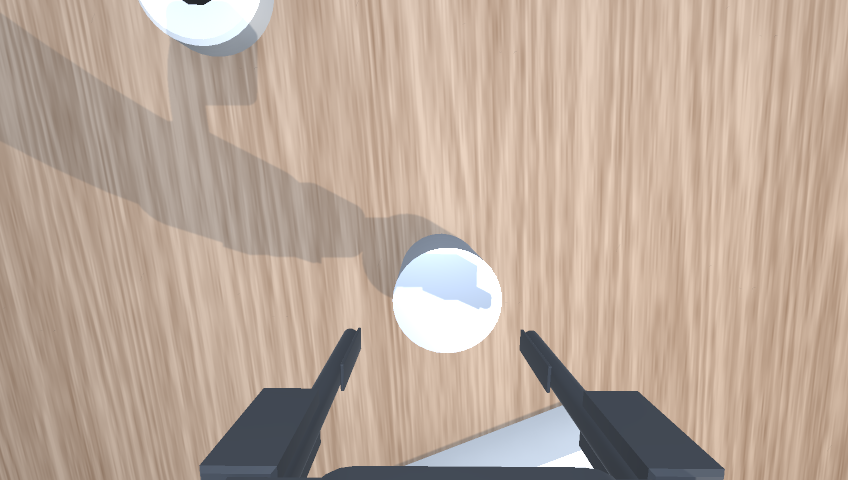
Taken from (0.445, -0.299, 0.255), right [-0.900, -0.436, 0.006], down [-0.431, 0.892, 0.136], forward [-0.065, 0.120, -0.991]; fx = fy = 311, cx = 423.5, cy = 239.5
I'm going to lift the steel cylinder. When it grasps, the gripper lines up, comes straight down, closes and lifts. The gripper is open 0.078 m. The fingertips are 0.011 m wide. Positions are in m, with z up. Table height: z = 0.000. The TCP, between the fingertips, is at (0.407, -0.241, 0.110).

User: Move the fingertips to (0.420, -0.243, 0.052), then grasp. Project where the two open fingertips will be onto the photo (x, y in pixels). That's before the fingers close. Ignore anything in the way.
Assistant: (361, 288) and (477, 289)

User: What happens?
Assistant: A finger hits the steel cylinder on the way in.

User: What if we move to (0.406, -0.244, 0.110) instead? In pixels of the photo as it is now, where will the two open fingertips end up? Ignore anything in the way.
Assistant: (365, 333) and (524, 335)

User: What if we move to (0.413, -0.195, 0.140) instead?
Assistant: (288, 460) and (476, 461)

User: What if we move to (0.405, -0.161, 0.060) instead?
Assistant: (329, 406) and (444, 407)

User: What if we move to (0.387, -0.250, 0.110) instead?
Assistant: (405, 340) and (563, 341)
